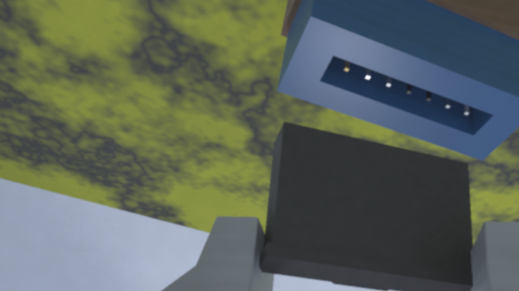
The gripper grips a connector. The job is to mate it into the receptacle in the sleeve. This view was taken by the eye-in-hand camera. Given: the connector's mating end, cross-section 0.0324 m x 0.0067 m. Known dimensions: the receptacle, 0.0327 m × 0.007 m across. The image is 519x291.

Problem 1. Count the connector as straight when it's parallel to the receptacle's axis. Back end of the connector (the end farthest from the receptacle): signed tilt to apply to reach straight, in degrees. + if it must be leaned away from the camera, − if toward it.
-6°
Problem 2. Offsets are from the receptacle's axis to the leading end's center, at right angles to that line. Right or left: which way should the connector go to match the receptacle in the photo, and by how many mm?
Right, 6 mm
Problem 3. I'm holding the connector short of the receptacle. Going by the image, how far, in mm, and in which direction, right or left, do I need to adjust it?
6 mm, right
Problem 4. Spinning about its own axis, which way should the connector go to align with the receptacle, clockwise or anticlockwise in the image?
It should go clockwise.
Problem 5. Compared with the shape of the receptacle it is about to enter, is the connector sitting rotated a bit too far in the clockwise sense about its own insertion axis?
No
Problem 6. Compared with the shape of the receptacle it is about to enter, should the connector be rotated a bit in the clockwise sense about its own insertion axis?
Yes
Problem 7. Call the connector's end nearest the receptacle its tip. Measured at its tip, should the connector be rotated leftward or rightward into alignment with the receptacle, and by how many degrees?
Rightward, 3°
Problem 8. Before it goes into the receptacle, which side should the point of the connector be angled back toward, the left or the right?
It should be angled back toward the right.
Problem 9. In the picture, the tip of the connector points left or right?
left
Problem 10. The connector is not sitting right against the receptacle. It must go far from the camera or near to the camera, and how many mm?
Far from the camera, by 4 mm.
